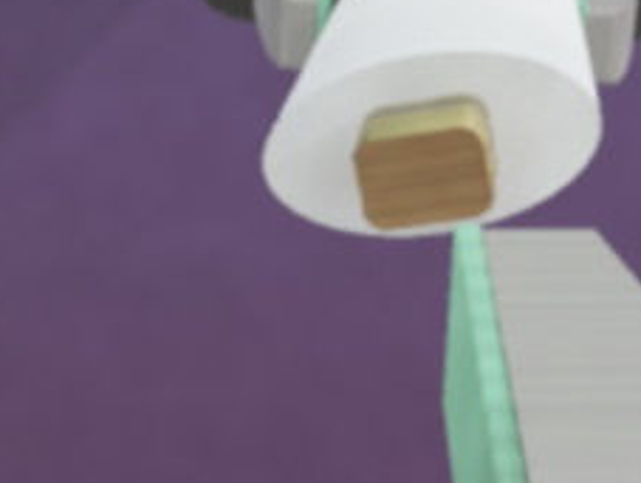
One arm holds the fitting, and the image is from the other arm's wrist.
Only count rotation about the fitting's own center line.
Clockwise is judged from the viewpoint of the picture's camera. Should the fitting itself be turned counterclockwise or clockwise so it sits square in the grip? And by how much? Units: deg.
13° clockwise
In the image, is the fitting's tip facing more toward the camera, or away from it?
Toward
